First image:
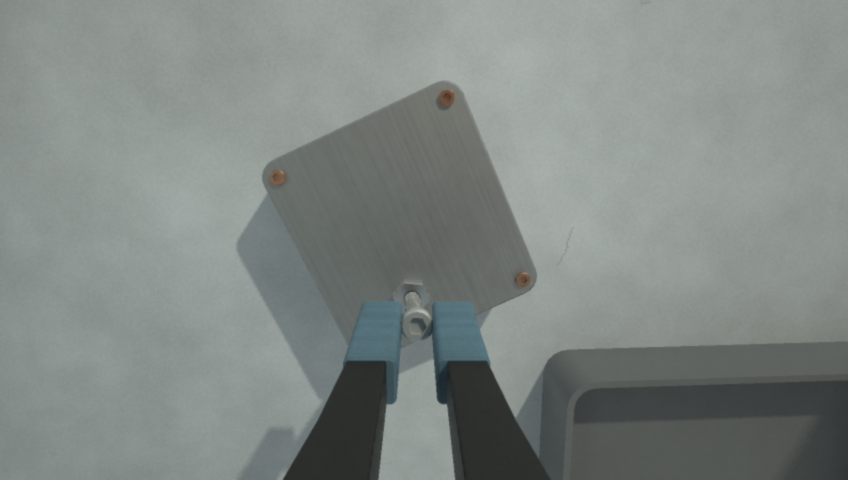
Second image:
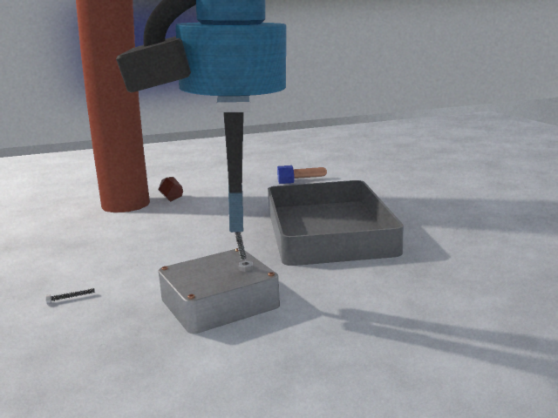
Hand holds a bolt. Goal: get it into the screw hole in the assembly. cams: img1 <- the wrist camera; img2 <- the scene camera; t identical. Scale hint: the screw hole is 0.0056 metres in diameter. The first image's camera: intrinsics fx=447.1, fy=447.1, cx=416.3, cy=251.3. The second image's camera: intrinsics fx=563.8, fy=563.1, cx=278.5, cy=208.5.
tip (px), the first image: (412, 299)
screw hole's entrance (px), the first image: (411, 298)
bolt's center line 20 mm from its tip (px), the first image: (414, 311)
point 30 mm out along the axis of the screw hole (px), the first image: (415, 334)
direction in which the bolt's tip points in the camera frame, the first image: [-0.04, -0.06, 1.00]
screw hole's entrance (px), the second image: (245, 263)
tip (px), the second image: (243, 259)
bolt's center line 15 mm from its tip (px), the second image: (239, 241)
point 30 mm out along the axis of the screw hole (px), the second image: (242, 226)
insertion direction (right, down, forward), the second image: [0.05, 0.95, 0.32]
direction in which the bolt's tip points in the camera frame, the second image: [0.19, 0.93, 0.32]
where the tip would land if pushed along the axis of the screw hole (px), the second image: (244, 263)
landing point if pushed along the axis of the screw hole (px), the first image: (411, 295)

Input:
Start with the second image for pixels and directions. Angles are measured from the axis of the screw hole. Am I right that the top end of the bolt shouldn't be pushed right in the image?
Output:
No

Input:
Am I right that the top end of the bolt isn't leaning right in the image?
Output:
Yes

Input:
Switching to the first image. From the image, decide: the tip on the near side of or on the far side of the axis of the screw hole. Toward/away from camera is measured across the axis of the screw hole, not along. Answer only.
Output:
near side

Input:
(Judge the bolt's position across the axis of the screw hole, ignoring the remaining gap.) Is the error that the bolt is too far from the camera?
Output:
No
